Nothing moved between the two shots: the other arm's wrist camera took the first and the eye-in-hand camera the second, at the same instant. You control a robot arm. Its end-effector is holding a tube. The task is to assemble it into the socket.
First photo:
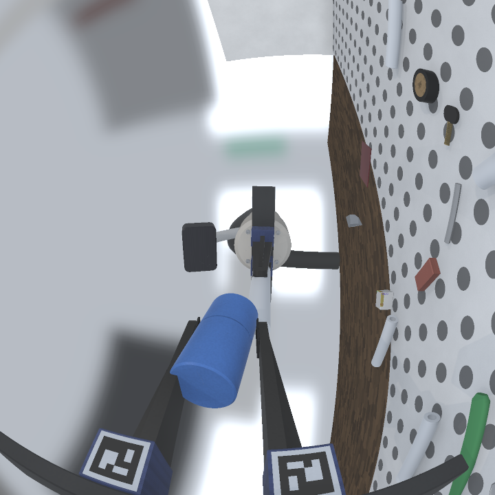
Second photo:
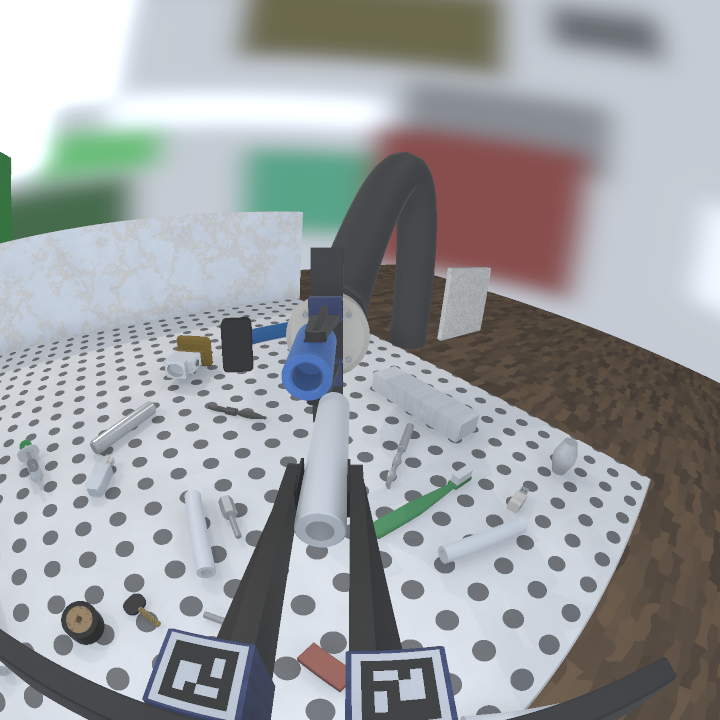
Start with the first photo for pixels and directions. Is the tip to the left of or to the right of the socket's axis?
right
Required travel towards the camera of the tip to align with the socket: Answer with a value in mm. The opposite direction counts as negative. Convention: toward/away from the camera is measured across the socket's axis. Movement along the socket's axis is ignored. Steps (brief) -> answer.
The first photo: tip at (257, 329), socket at (234, 314)
The second photo: tip at (333, 406), socket at (306, 378)
Let g be the gap along the axis, d the offset away from the first photo's camera, and s the offset to the right in the first photo
s ≈ 14.1 mm
In the first photo it looks -2.8 mm out along the axis: 0.58 g - 0.81 d + 0.08 s = -2.8
In the second photo it looks 15.6 mm across the axis (right is positive): 0.87 d + 0.5 s = 15.6
Solving: g = 7.0 mm, d = 9.8 mm
Answer: 9.8
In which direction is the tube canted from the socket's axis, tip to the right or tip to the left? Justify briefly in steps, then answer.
Tip at (257, 329)
50 mm back along its center line: (260, 288)
If it were straight, that would be at (267, 289)
The difference has a component of 6.8 px to the left
At about 1.37 px/mm, that's 6.8 / 1.37 = 5.0 mm
Its back end leans asin(5.0 / 50) = 6° that way, so its tip points to the right
Answer: right
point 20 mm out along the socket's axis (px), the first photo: (242, 295)
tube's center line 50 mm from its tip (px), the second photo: (326, 467)
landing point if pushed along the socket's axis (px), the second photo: (334, 398)
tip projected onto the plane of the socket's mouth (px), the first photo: (255, 337)
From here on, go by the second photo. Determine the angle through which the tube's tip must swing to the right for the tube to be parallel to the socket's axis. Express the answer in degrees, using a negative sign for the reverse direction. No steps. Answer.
-1
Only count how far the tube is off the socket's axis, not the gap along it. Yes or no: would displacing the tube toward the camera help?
Yes
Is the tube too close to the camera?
No.
